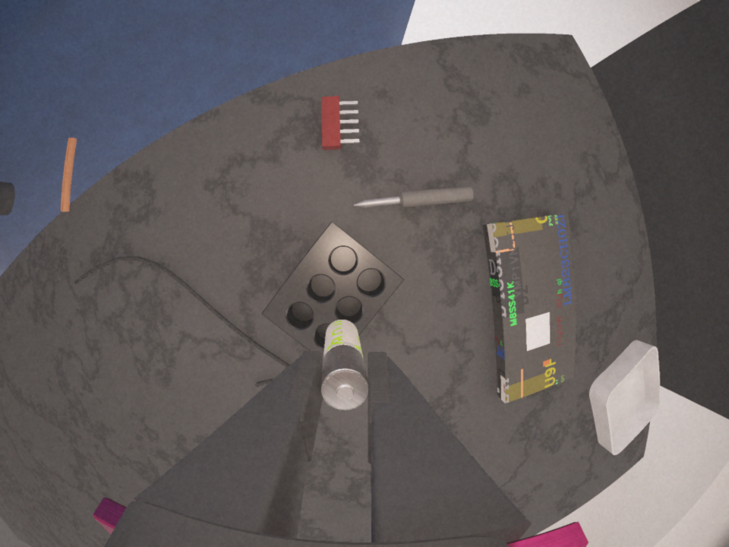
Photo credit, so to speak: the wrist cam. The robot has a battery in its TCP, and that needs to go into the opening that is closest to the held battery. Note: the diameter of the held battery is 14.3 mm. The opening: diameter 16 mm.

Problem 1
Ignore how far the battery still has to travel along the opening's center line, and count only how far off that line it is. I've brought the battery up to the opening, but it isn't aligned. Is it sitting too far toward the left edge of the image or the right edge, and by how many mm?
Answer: The left edge, 4 mm

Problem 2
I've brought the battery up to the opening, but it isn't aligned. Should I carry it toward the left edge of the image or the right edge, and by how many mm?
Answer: The right edge, 4 mm

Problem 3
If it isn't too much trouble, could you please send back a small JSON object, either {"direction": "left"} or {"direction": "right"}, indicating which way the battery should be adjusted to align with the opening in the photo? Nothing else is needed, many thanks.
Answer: {"direction": "right"}

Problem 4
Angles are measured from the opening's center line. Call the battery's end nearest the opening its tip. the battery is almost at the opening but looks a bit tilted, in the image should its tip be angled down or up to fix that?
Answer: its tip should be angled down.

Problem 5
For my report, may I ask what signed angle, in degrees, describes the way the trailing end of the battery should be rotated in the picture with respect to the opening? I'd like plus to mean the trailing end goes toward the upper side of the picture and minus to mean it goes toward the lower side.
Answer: +2.8°
